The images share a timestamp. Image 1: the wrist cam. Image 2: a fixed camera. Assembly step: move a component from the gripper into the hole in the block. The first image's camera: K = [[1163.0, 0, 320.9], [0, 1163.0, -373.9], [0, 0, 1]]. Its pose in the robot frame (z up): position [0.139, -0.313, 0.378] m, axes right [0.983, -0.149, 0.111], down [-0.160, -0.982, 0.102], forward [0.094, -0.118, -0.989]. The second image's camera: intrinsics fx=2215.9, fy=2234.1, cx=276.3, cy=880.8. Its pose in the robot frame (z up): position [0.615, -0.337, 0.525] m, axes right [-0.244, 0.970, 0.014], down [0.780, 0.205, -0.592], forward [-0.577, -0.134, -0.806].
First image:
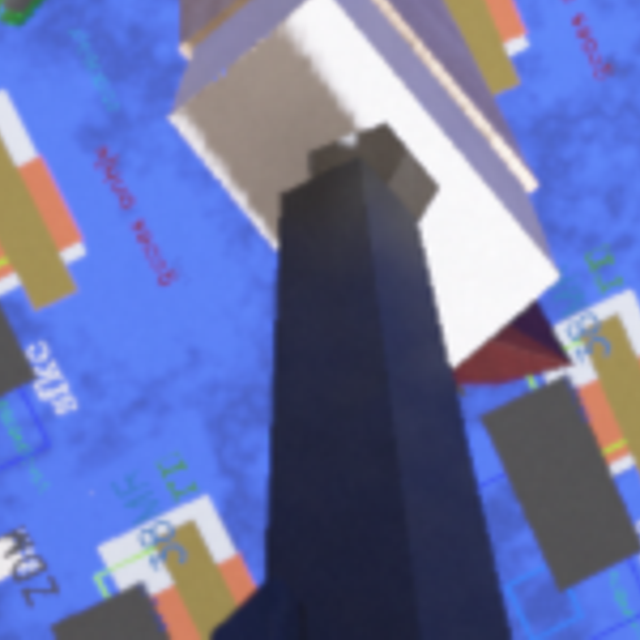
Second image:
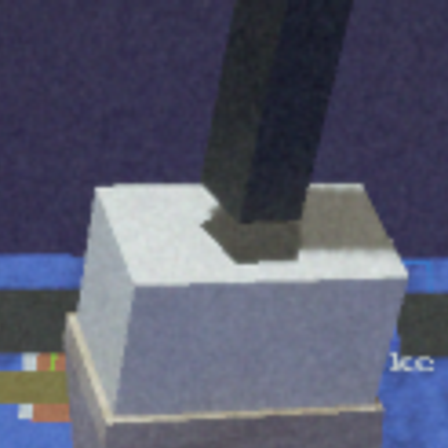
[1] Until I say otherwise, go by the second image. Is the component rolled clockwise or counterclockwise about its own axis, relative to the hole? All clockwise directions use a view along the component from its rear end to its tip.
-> Counterclockwise
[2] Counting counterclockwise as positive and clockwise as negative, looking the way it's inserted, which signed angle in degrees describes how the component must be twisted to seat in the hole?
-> -3.0°
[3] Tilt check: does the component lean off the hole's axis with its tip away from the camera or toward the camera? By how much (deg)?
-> 1.4° away
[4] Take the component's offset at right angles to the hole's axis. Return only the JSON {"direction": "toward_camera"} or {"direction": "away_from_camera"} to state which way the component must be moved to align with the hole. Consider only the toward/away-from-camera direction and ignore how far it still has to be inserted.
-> {"direction": "toward_camera"}
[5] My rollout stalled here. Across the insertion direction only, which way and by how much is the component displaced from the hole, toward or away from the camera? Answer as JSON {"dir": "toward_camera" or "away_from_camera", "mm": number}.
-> {"dir": "away_from_camera", "mm": 6}
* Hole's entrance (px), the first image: (369, 192)
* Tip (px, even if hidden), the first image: (344, 227)
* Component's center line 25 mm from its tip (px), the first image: (350, 294)
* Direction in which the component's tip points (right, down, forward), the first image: [-0.02, 0.05, 1.00]
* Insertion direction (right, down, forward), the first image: [0.00, 0.04, 1.00]
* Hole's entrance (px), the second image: (254, 234)
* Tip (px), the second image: (254, 196)
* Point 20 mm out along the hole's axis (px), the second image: (268, 167)
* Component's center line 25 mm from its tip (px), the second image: (272, 112)
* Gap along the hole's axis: 7 mm
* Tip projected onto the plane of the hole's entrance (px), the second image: (249, 219)
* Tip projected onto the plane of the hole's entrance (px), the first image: (344, 210)
